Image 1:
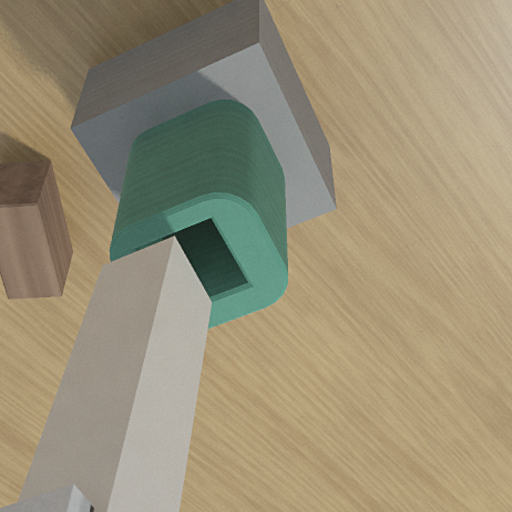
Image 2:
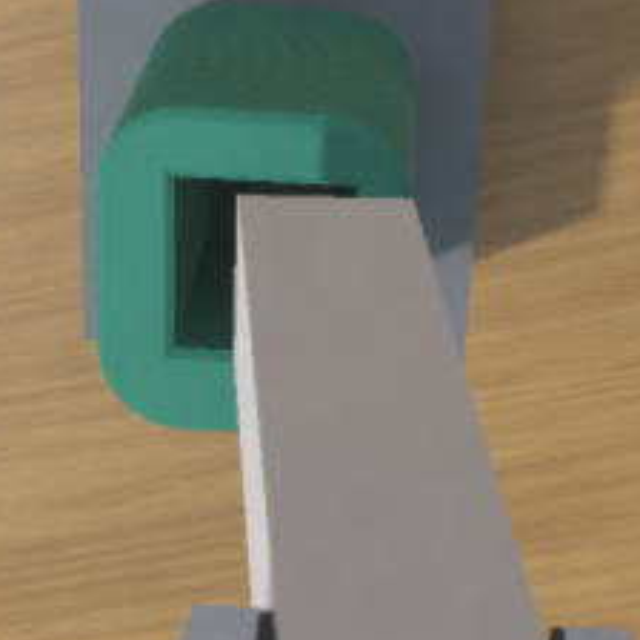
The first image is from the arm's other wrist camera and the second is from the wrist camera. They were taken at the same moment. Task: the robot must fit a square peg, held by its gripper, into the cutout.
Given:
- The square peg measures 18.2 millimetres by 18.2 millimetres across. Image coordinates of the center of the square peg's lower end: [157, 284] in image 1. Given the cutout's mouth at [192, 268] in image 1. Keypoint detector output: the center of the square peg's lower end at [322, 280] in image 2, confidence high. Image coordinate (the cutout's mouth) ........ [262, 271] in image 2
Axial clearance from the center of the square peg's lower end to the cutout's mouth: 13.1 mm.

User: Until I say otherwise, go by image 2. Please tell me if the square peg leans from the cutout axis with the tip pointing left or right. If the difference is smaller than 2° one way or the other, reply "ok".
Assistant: Left

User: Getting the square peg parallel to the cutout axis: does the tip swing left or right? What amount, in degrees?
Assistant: 7° right

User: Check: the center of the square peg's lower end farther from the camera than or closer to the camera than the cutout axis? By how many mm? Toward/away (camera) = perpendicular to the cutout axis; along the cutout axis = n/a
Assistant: 5.2 mm closer

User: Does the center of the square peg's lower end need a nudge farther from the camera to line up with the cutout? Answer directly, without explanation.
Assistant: Yes

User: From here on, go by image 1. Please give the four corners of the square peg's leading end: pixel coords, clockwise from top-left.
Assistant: [102, 265], [174, 235], [211, 302], [142, 329]

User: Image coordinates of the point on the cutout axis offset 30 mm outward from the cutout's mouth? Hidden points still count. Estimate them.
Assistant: [185, 348]

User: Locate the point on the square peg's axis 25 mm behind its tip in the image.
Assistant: [142, 344]

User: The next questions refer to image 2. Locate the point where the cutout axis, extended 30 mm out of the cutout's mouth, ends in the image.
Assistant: [240, 376]

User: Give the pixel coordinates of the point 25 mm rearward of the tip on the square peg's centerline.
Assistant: [339, 376]

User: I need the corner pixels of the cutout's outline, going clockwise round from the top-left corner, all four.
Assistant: [173, 178], [356, 189], [348, 360], [172, 350]

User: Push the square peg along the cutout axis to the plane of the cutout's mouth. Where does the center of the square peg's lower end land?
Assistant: [328, 238]

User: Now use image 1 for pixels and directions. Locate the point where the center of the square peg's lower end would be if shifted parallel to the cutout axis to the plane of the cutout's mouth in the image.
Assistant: [162, 251]
